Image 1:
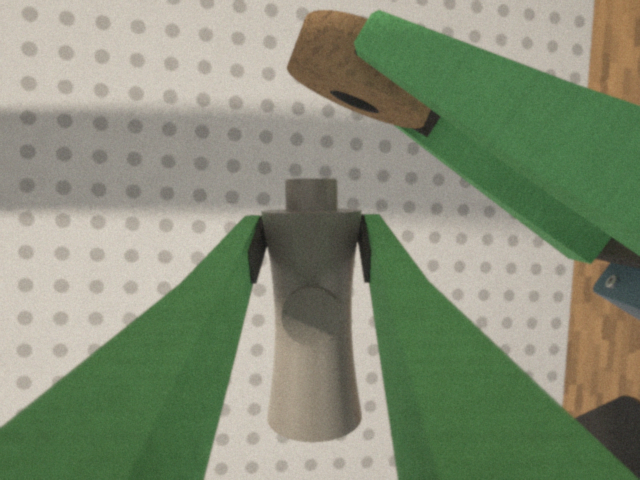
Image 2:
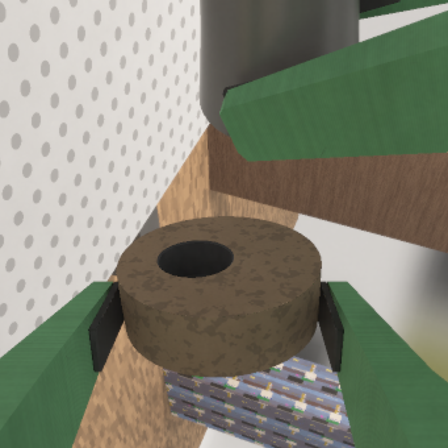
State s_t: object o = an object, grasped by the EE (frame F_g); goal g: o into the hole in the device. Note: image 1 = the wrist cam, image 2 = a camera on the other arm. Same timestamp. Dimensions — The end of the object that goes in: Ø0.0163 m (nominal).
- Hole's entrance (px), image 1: (354, 102)
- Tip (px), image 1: (311, 179)
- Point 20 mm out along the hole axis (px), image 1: (332, 156)
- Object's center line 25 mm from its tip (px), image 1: (312, 258)
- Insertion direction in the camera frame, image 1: [0.38, -0.91, -0.14]
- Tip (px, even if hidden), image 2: (279, 132)
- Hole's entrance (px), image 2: (195, 258)
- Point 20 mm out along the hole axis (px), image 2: (189, 177)
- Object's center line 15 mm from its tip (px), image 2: (279, 66)
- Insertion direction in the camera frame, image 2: [0.02, 0.82, 0.57]
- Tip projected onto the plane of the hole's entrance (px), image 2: (277, 257)
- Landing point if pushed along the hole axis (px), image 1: (348, 86)
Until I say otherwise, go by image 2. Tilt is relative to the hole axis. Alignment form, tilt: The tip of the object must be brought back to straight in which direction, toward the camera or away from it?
The tip must be brought back 23° toward the camera.
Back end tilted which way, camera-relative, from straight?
Toward the camera.
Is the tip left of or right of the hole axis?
Right
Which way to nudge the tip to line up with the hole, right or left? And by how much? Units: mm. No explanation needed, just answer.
20 mm left
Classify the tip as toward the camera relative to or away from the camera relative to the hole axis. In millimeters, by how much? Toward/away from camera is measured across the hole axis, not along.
1 mm toward
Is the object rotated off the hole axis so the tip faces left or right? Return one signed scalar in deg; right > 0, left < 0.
3
